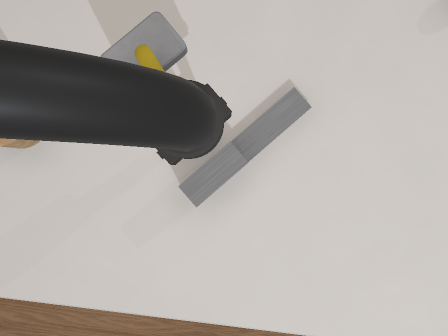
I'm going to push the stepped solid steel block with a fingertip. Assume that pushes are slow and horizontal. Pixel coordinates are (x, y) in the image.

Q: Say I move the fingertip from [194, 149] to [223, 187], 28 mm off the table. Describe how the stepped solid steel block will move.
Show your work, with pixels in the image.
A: In the image, it goes mostly down.
The center of mass is at [227, 162].
The push's line passes left of the center of mass.
Pushing down, left of the center of mass, turns it counterclockwise.
Answer: It slides, and turns counterclockwise by about 20° (seen from above).
